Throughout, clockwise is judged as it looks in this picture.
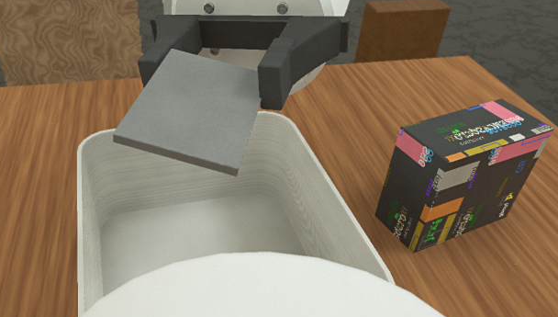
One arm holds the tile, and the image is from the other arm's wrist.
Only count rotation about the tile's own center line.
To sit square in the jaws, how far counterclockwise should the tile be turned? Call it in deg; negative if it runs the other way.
16

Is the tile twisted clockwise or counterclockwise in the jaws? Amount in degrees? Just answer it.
16° clockwise
